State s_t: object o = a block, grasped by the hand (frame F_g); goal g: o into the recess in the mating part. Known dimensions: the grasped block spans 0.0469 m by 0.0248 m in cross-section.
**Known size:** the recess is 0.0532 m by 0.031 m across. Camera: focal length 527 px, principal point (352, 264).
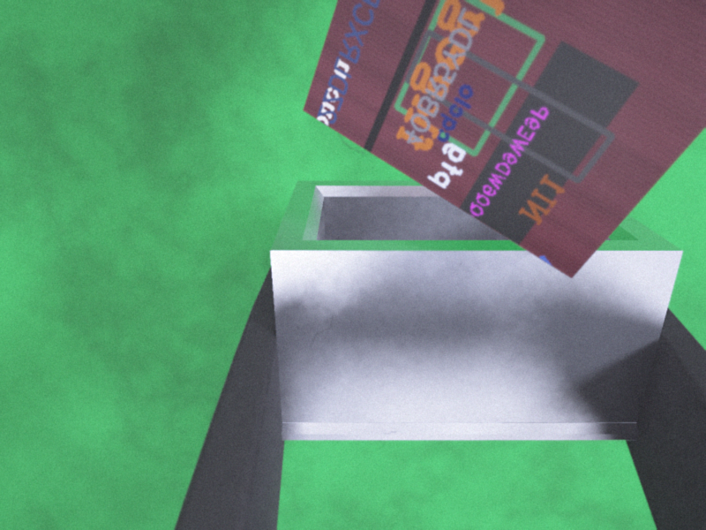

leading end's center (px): (456, 164)
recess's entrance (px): (452, 208)
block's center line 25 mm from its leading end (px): (542, 13)
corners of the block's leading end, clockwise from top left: (302, 111), (372, 79), (592, 211), (571, 279)
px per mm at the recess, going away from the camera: 1.5
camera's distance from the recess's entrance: 10.8 cm
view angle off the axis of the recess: 73°
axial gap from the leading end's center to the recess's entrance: 12.3 mm
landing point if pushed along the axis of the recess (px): (450, 234)

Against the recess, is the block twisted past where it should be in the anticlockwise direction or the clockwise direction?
clockwise

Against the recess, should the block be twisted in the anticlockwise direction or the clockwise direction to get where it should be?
anticlockwise

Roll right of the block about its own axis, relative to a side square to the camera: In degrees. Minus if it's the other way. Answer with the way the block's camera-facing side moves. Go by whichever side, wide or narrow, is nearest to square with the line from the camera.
-7

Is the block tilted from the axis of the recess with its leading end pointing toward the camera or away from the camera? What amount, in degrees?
away, 14°

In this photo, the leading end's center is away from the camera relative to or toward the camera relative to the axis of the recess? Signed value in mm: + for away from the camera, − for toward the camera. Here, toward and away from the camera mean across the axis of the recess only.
-14.9

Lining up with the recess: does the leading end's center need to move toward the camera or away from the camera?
away

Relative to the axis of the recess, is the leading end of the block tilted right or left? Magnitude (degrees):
left, 23°

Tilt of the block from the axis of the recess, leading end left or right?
left
